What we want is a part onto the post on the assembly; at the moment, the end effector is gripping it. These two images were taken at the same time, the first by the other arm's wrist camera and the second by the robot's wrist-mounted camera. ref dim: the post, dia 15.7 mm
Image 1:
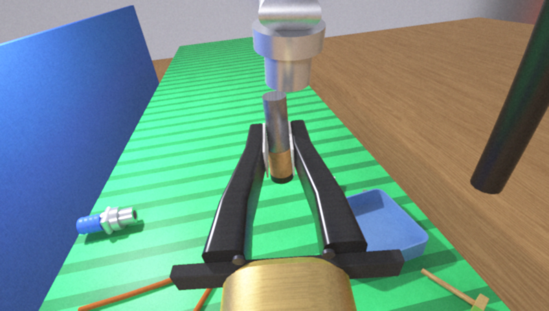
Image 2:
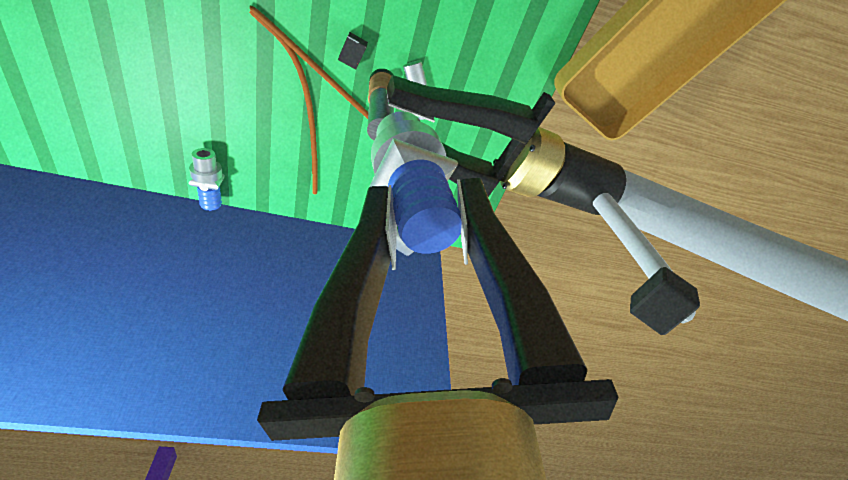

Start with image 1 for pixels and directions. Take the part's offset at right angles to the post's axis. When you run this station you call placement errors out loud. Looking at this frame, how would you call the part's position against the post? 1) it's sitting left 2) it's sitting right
2

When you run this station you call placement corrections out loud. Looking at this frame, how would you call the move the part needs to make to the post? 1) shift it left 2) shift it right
1

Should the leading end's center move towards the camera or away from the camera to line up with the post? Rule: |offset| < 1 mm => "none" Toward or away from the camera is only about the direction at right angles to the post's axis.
Away

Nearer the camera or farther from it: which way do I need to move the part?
Farther from it.

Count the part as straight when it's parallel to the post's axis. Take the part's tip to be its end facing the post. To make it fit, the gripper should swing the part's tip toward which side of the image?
Right

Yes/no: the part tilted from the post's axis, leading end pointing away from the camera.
Yes

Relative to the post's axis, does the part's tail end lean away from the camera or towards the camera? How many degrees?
Towards, 8 degrees

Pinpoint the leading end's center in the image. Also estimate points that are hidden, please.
(287, 80)

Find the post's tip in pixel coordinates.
(274, 95)

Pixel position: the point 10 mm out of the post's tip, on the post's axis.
(272, 80)

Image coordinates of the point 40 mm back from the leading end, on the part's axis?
(289, 5)

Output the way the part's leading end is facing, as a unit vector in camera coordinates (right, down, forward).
[0.02, 0.73, 0.69]

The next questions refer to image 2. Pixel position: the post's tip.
(380, 130)

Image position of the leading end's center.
(400, 133)

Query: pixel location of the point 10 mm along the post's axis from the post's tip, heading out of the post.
(380, 139)

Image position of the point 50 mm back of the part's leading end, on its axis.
(417, 186)

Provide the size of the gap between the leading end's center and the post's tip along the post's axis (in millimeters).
11.9 mm

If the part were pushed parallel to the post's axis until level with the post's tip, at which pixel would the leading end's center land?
(399, 122)

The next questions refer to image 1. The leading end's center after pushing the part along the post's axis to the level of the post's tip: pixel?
(289, 99)

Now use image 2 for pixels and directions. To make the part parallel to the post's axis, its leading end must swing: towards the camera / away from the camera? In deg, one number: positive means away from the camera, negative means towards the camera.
-1

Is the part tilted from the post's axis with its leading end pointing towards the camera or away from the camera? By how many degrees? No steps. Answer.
Away, 1 degree
